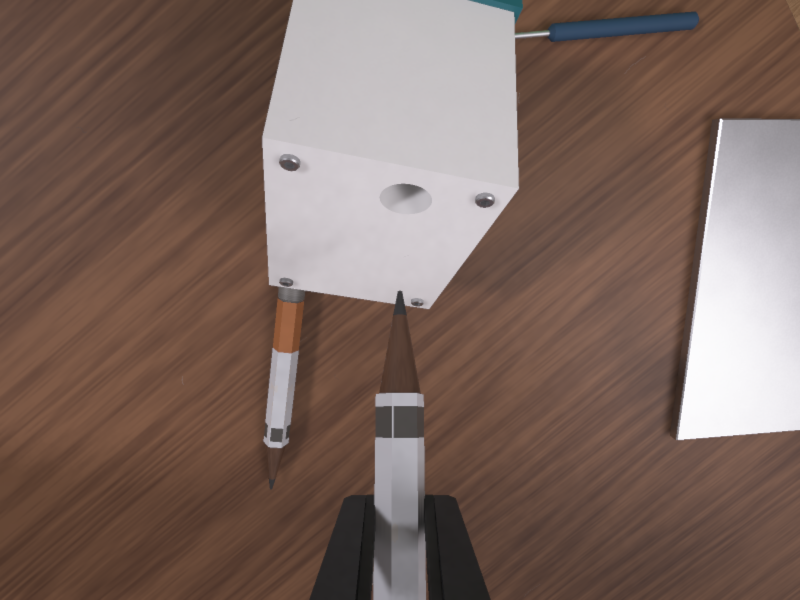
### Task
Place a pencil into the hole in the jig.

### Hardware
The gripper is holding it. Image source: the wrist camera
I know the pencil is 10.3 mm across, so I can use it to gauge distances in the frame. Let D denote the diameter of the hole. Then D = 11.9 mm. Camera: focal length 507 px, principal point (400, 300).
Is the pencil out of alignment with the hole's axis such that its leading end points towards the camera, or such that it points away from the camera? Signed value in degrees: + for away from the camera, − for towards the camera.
-9
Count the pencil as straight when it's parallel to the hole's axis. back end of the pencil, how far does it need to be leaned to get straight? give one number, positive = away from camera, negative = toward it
-9°
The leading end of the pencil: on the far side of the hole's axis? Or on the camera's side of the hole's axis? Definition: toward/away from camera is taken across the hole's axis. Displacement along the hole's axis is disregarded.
far side
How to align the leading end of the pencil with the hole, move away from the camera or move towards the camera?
towards
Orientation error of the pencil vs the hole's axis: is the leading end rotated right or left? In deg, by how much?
4° left
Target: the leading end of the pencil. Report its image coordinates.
(399, 291)
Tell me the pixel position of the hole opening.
(405, 199)
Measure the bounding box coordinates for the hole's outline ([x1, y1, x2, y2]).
[379, 183, 431, 214]
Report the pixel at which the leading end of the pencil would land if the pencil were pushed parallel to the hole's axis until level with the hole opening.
(405, 213)
